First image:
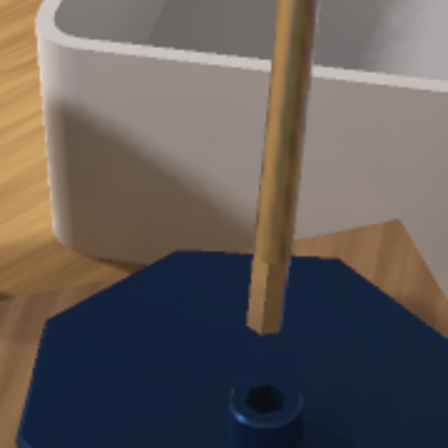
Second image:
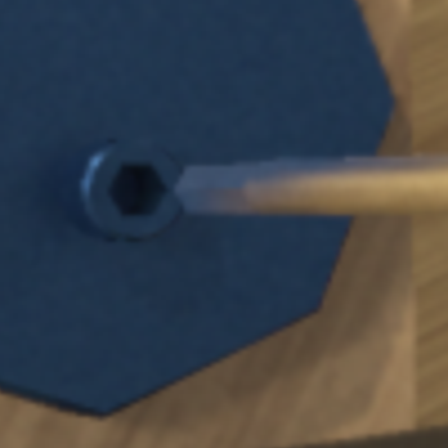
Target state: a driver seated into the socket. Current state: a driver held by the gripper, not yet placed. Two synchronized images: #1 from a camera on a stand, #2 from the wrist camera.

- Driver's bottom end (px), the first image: (264, 324)
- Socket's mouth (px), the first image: (265, 399)
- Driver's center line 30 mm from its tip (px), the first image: (288, 96)
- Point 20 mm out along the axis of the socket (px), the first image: (264, 262)
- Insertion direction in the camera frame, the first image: [0.05, 0.82, 0.57]
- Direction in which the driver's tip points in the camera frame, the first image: [-0.04, 0.84, 0.54]
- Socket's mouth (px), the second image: (137, 190)
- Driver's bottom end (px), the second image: (198, 189)
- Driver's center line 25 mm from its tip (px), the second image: (389, 186)
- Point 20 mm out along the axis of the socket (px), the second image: (250, 190)
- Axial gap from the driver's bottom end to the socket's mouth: 11.1 mm
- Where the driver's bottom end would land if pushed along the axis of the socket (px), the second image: (137, 189)
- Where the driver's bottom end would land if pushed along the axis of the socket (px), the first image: (265, 398)
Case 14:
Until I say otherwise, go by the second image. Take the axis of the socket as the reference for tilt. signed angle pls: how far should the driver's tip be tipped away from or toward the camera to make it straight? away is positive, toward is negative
+5.6°
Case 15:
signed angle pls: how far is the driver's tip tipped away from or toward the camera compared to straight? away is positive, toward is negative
-5.6°
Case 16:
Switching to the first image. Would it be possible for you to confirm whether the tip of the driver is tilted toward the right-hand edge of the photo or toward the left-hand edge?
It is tilted toward the left-hand edge.
